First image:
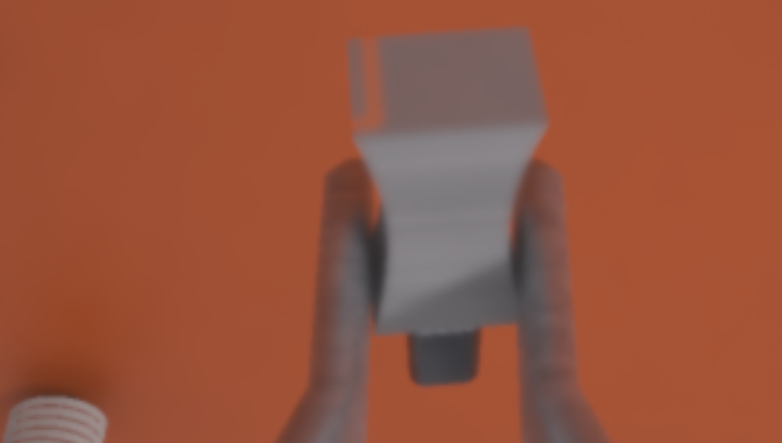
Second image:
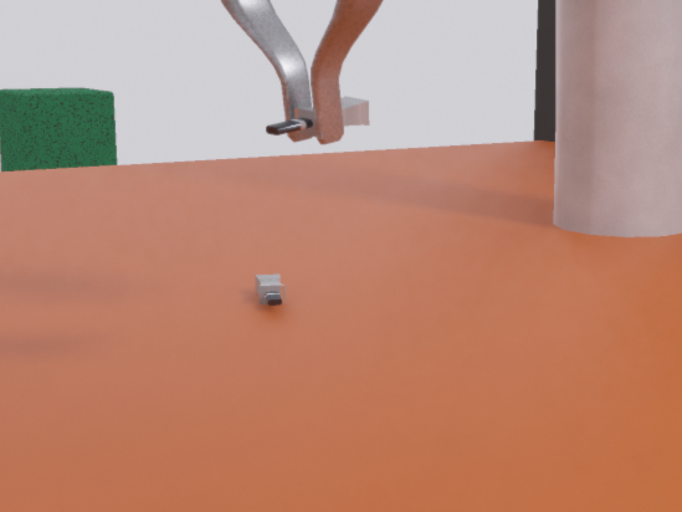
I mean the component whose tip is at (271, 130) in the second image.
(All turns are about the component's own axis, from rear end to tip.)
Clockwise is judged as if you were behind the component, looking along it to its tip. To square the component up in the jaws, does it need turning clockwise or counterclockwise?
Clockwise

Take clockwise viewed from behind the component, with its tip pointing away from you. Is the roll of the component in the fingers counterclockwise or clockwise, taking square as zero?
Counterclockwise

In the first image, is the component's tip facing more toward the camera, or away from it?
Away
